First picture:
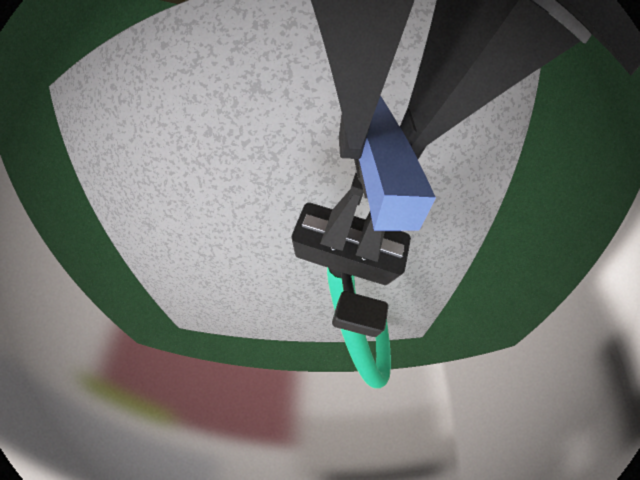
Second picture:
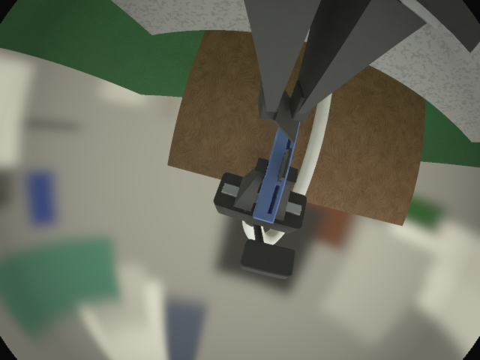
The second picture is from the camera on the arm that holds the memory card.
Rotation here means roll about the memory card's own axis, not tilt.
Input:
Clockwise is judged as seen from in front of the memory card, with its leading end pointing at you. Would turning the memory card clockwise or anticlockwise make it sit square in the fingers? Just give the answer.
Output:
Clockwise
